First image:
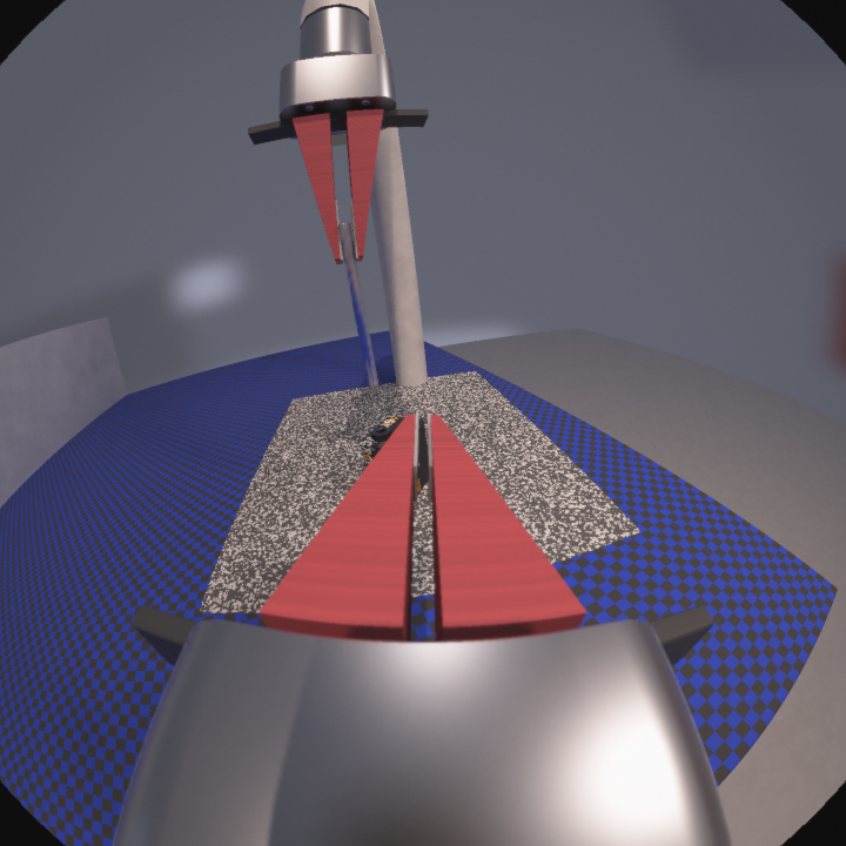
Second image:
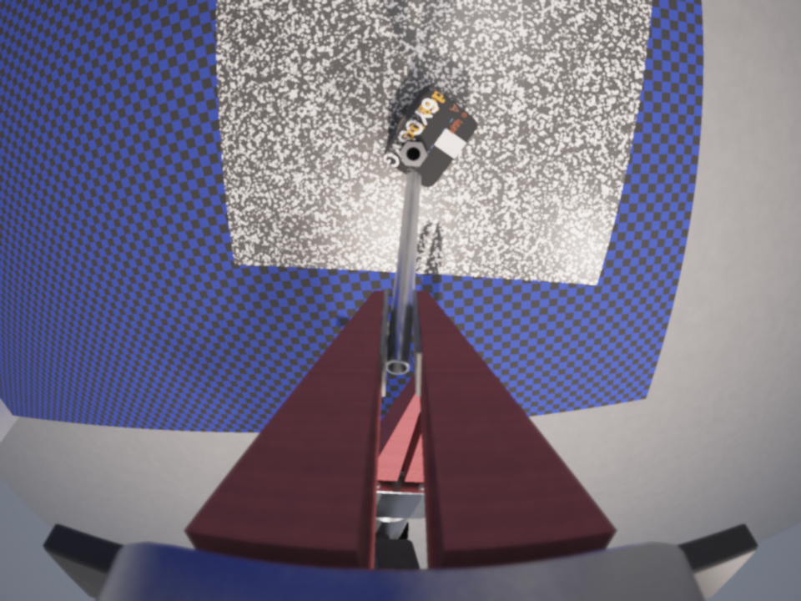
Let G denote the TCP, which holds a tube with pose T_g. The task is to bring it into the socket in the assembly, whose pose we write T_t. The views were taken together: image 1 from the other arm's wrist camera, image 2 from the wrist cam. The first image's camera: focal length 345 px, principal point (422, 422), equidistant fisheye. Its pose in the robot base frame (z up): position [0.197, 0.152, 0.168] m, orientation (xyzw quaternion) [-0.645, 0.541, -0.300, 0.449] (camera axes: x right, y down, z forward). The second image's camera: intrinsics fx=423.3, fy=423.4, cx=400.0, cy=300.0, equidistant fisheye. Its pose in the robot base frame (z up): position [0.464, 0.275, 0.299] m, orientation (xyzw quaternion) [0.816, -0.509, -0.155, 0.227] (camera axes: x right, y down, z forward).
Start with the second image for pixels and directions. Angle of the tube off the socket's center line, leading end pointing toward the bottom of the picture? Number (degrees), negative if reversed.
-14

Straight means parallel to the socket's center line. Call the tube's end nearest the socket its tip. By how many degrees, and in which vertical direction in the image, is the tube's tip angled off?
14° up

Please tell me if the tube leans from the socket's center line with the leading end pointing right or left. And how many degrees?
Right, 3°

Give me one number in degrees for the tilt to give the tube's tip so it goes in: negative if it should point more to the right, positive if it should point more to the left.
+3°

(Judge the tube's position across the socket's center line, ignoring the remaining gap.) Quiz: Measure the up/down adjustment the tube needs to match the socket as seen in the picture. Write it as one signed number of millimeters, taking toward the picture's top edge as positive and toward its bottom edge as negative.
+4 mm
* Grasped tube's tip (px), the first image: (373, 383)
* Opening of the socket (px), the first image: (381, 430)
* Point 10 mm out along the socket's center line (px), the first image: (379, 419)
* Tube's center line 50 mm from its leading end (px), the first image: (360, 318)
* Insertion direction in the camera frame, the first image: [0.10, 0.90, 0.42]
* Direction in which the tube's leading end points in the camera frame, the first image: [0.09, 0.78, 0.62]
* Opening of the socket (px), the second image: (413, 154)
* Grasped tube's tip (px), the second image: (413, 178)
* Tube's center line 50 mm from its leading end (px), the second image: (408, 238)
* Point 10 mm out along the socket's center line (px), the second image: (413, 157)
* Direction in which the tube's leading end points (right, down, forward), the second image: [0.07, -0.71, 0.70]
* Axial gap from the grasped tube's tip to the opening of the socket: 40 mm
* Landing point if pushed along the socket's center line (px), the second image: (413, 160)
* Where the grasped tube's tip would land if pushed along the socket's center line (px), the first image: (381, 432)

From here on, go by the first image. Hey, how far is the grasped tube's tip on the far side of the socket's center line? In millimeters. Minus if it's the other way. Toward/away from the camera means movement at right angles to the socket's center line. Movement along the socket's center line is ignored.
-4

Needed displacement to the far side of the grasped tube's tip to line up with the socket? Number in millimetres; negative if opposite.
4
